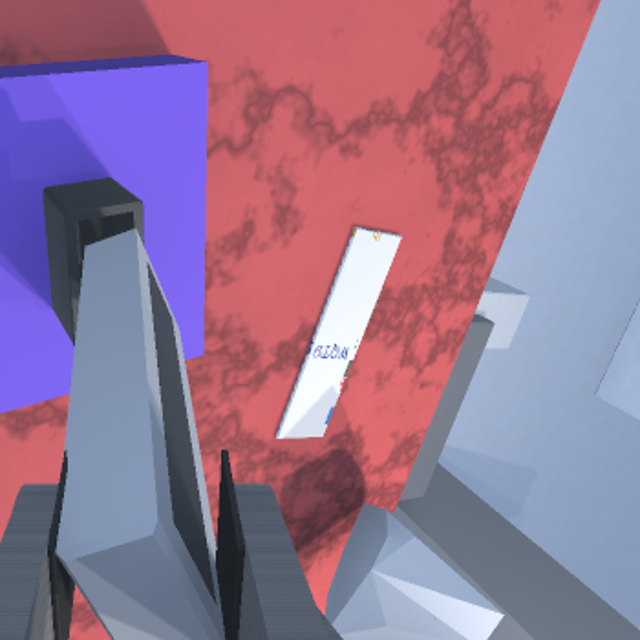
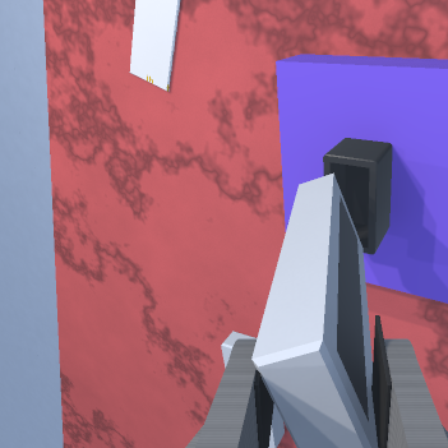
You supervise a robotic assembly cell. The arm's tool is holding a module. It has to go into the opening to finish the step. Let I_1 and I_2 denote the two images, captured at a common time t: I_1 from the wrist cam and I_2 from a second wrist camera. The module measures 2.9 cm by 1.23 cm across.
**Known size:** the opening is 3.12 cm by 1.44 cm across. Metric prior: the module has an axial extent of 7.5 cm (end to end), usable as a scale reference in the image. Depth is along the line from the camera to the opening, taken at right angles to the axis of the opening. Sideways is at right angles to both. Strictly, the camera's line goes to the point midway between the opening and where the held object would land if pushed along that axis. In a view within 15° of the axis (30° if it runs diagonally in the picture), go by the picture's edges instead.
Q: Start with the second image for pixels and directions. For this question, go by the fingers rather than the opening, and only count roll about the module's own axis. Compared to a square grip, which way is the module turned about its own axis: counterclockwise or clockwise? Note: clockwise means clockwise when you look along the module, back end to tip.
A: Counterclockwise
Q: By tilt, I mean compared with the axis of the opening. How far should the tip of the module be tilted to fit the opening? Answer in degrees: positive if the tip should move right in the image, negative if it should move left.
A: +16°
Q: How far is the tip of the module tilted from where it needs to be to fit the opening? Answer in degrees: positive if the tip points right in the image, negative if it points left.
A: -16°
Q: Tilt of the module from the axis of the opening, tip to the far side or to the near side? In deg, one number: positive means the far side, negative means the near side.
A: 15
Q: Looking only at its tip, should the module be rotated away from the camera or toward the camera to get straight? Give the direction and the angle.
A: Toward the camera, 15°
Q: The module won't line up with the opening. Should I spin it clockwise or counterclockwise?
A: Spin it 20° clockwise.
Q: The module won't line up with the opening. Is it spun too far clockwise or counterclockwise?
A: It's spun 20° too far counterclockwise.
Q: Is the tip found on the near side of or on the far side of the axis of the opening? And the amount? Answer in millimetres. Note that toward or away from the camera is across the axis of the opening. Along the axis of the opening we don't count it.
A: Far side, 2 mm
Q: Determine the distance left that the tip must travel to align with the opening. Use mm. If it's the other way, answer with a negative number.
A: -3
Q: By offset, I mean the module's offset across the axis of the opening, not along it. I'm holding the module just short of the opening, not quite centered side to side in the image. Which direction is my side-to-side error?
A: Leftward.
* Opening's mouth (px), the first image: [108, 275]
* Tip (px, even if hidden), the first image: [133, 287]
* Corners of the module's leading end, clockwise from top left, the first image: [90, 246], [133, 231], [173, 325], [133, 338]
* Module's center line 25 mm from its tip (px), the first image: [137, 353]
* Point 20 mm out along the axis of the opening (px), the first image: [140, 314]
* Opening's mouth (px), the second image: [349, 205]
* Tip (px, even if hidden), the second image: [331, 215]
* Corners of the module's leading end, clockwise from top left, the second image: [302, 185], [332, 175], [359, 244], [331, 253]
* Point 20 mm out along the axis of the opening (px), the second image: [326, 234]
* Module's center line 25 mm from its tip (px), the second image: [329, 255]
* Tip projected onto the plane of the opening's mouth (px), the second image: [340, 204]
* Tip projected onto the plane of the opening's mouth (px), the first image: [120, 272]
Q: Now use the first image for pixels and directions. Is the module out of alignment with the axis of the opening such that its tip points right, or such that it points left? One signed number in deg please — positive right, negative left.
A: 19
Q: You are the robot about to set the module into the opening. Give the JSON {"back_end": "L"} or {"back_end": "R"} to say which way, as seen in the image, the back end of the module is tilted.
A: {"back_end": "L"}
